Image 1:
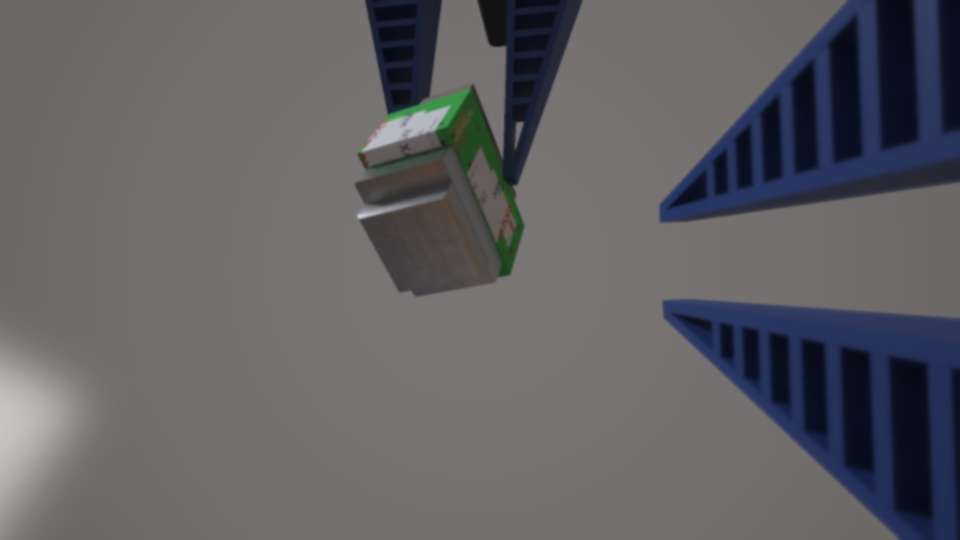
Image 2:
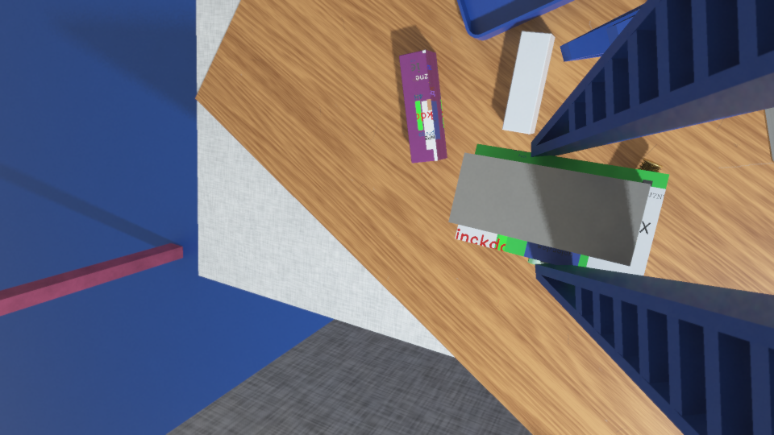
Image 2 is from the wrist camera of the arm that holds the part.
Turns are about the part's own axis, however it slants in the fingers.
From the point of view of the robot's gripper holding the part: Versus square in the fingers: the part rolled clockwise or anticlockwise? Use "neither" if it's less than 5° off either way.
clockwise
